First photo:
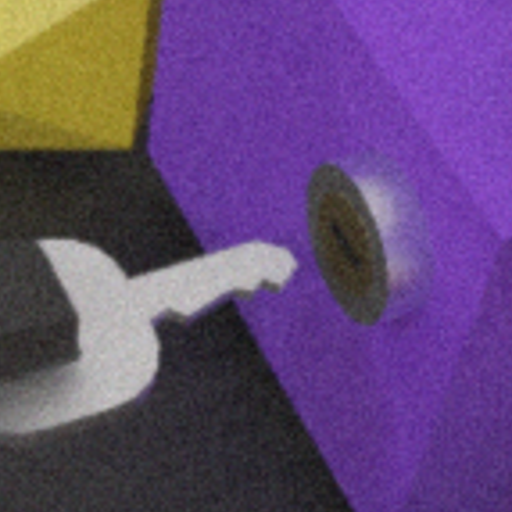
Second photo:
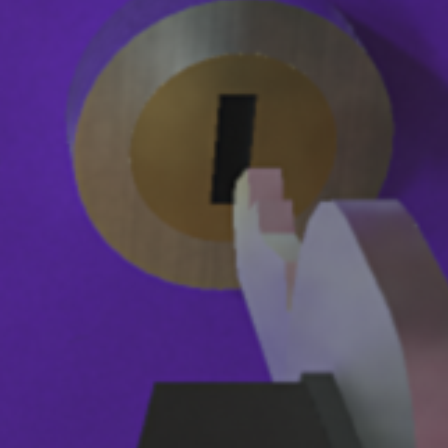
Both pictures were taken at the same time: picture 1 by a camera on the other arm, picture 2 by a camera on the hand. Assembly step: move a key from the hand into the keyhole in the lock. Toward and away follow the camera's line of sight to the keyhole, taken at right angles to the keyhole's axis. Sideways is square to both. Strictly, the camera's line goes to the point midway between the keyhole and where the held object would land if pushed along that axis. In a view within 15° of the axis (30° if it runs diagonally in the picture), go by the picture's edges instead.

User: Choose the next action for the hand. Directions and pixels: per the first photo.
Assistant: It's lined up and straight, so guide it straight in.

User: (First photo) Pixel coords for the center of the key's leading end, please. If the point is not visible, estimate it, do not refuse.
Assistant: (290,261)

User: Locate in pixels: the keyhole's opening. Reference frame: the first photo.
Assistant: (345,244)

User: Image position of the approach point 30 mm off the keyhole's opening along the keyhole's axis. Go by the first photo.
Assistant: (117,315)

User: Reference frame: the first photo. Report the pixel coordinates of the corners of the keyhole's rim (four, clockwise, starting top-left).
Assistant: (332,215), (362,261), (358,274), (329,228)

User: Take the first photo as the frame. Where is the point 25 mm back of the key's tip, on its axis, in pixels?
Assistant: (98,321)

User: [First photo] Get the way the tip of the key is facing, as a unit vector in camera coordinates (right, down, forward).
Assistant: [0.93, -0.29, 0.22]

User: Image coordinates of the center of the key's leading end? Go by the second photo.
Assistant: (251,199)

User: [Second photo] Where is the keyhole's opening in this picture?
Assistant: (233,149)

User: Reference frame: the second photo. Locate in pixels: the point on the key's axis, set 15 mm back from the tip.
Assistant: (296,319)

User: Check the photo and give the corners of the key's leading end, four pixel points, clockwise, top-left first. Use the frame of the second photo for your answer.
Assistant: (236,183), (268,183), (265,215), (233,215)

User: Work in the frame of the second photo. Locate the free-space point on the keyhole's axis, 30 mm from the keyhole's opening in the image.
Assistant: (324,392)

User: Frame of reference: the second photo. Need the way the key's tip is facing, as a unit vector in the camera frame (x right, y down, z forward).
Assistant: [-0.01, -0.47, 0.88]

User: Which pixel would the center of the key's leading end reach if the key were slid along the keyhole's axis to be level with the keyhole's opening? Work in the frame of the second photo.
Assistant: (232,149)

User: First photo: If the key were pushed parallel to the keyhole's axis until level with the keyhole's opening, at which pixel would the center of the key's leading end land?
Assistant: (345,244)
